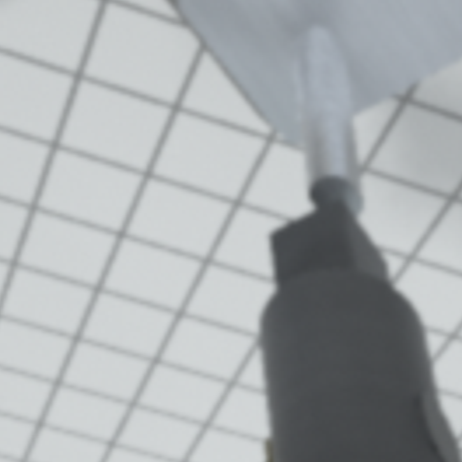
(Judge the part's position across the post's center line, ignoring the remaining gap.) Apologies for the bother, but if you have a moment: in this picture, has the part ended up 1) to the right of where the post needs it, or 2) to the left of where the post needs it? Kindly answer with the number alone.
2

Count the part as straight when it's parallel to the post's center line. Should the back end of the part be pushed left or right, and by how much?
Left, 2°
